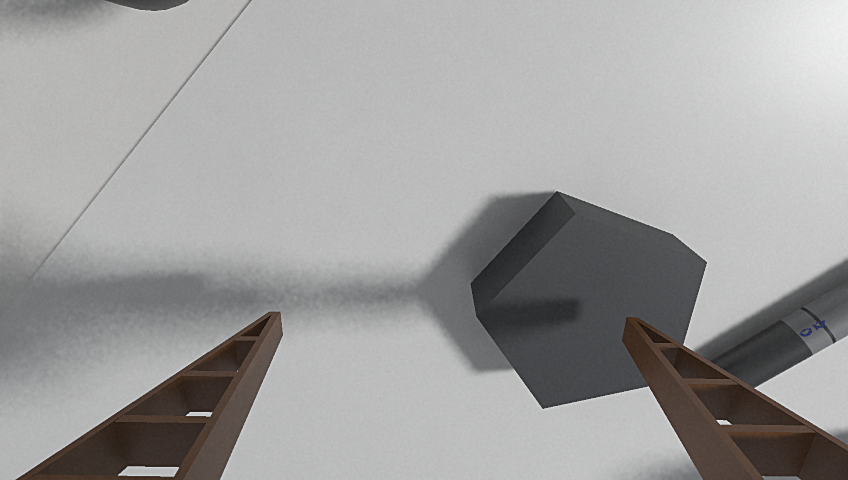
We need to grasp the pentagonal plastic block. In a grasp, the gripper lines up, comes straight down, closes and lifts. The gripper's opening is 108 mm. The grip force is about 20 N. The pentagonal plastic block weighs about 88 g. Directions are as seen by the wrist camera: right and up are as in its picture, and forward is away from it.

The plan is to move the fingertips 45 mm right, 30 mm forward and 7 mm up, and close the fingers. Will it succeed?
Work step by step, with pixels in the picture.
Open fingertips: [423, 292] and [710, 297]
Their height above the table: 8 mm
Way in: clear.
The fingers overlap it by 17 mm from their tips.
Width at the pads: 73 mm
Once gripped, the pads press on it head-on.
Weight: about 88 g
Center of mass: [583, 303], 5 mm horizontally from the middle of where it's gripped
The pads can hold that.
Answer: Yes

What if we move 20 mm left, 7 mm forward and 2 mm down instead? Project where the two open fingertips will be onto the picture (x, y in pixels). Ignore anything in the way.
[225, 326] and [553, 331]
